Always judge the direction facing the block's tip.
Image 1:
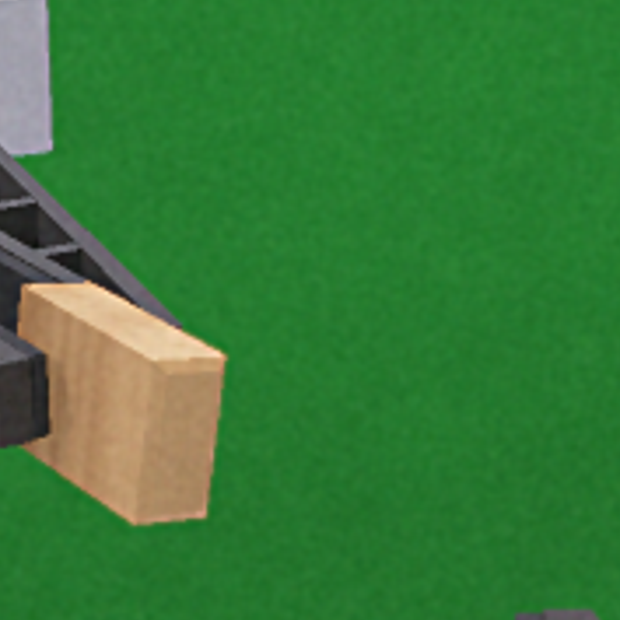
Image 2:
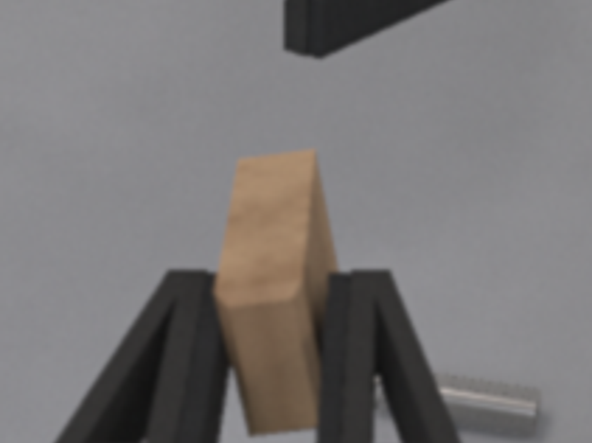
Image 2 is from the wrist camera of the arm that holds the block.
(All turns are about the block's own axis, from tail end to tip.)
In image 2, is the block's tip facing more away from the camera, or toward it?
Away

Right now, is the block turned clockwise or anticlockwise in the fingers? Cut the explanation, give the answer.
Clockwise

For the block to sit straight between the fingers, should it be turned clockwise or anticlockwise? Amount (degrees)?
8.6 degrees anticlockwise
